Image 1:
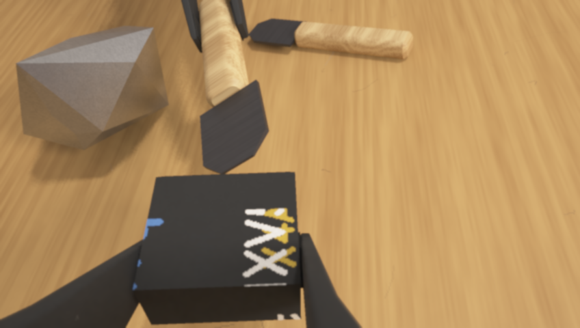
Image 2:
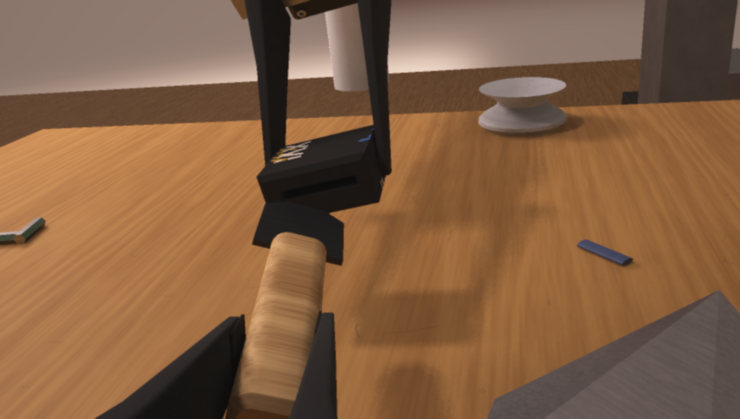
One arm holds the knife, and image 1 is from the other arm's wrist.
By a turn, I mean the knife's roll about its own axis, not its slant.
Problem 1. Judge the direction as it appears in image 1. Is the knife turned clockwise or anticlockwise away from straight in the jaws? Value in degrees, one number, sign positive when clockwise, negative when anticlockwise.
-18
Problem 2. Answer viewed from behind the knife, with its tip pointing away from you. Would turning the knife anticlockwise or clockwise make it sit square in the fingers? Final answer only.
anticlockwise
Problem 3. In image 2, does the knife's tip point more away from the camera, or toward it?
away
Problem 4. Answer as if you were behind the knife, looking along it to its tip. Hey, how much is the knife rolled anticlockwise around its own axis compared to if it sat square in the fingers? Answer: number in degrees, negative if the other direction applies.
-18
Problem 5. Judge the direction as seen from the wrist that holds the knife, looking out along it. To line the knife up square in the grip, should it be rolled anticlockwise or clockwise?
anticlockwise
